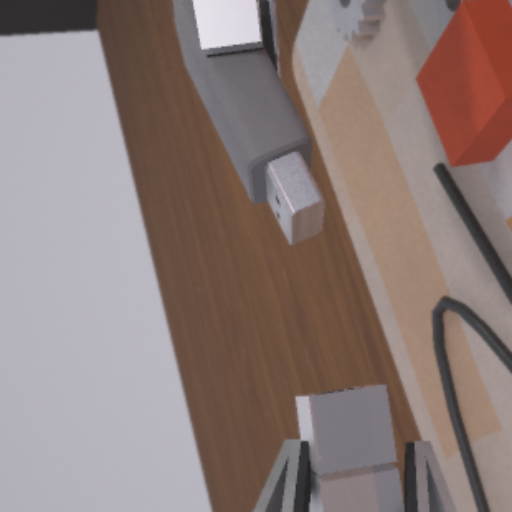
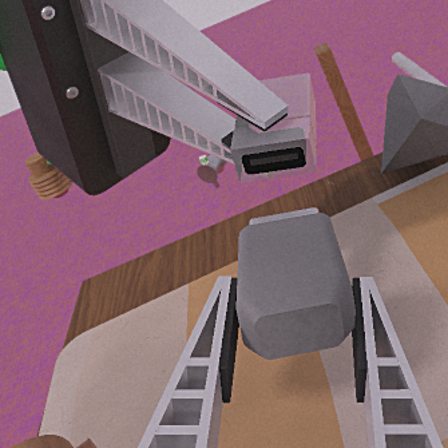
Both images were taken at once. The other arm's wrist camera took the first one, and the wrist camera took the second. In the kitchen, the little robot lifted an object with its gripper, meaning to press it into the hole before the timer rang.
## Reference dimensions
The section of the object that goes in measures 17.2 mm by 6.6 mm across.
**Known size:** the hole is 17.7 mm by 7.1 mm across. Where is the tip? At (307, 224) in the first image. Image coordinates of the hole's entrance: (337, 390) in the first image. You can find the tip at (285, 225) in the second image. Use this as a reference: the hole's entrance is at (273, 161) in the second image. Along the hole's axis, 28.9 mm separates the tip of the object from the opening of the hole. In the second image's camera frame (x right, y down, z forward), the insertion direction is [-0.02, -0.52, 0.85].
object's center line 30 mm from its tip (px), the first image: (236, 84)
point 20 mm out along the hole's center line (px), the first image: (321, 269)
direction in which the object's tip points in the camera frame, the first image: [0.45, 0.85, -0.25]
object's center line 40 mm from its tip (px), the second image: (296, 308)
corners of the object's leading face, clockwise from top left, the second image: (248, 218), (318, 206), (321, 231), (252, 243)
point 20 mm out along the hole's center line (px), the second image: (270, 206)
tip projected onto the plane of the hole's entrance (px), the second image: (288, 156)
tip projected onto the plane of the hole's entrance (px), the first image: (329, 391)
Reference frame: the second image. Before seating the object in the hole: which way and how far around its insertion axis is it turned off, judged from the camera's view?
clockwise 2.3°
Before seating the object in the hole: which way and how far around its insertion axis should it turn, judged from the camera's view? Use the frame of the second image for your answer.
counterclockwise 2.3°
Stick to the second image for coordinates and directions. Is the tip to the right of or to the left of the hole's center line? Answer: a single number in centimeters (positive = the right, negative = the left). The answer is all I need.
+0.41
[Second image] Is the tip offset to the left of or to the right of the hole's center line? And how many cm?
right, 0.41 cm
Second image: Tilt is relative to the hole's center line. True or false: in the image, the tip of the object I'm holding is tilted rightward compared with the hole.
False
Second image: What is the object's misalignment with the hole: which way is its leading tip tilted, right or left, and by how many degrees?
Left, 3.7 degrees
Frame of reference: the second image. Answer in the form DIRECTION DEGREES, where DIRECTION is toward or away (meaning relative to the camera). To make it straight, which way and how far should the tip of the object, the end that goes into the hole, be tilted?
toward 19.1
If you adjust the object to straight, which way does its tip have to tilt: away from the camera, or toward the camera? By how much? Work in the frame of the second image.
Toward the camera, 19.1 degrees
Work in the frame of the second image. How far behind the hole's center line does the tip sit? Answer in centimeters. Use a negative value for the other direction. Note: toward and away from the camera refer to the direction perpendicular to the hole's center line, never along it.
-0.19
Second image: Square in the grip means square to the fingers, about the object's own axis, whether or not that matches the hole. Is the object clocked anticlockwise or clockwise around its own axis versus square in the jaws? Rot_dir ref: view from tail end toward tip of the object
anticlockwise
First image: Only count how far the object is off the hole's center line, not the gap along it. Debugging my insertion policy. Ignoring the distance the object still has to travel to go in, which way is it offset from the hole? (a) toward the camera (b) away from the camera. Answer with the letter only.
b
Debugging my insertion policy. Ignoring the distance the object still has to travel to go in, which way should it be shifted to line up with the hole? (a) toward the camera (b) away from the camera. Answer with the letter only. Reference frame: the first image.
a
